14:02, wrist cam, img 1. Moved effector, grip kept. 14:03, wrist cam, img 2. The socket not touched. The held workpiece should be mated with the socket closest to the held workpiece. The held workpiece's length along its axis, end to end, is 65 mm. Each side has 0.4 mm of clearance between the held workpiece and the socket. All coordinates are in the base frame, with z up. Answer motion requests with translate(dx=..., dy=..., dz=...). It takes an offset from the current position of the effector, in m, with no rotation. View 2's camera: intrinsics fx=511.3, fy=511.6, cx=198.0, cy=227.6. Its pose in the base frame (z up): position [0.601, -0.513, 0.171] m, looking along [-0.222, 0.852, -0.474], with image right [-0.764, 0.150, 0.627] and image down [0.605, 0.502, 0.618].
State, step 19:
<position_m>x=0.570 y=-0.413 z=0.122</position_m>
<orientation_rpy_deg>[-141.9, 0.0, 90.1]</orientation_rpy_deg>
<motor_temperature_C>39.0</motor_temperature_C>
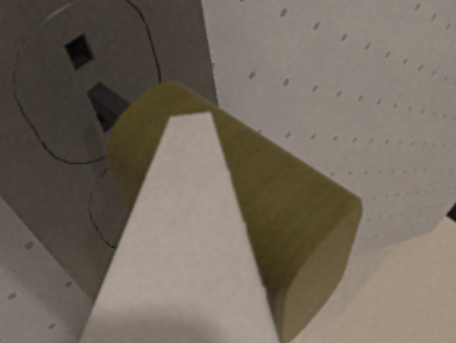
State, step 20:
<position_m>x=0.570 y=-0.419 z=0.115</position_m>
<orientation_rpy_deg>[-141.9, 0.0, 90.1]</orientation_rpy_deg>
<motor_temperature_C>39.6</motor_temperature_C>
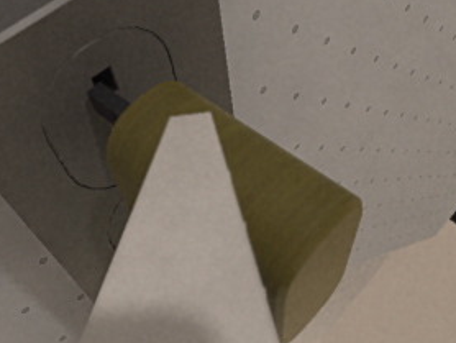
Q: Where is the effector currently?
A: x=0.570 y=-0.419 z=0.115
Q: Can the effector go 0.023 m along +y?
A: translate(dx=0.000, dy=0.023, dz=0.000)
